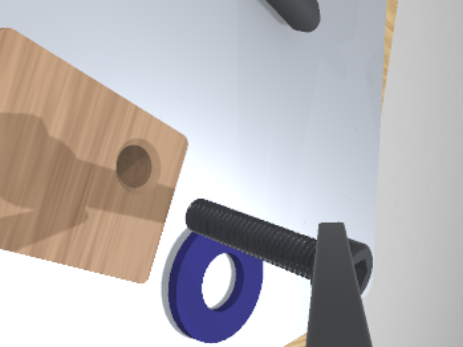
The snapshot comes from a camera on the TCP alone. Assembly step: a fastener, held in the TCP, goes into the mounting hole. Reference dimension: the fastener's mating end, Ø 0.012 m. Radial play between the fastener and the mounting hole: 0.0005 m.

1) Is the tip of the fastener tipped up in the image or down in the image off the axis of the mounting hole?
Up

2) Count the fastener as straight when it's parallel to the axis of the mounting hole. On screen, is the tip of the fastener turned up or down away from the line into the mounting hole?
up

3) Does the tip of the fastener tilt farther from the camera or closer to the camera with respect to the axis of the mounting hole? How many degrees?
0°

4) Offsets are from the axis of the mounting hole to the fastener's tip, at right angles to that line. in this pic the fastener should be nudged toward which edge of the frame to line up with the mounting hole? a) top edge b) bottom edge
a

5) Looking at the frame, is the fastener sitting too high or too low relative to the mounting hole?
Too low

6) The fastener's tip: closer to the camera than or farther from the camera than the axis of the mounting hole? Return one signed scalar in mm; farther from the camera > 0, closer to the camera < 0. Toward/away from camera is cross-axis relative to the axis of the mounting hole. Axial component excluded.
21.1

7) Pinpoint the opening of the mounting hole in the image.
[139, 167]

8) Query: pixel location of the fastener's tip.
[197, 214]

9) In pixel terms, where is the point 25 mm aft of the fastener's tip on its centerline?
[253, 236]

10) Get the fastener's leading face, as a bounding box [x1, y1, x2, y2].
[184, 198, 210, 231]

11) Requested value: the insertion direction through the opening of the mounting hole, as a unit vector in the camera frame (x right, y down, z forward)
[-0.83, -0.20, 0.52]

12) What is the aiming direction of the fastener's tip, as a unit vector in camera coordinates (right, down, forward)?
[-0.80, -0.34, 0.49]

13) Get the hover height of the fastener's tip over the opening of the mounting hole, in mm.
5.7
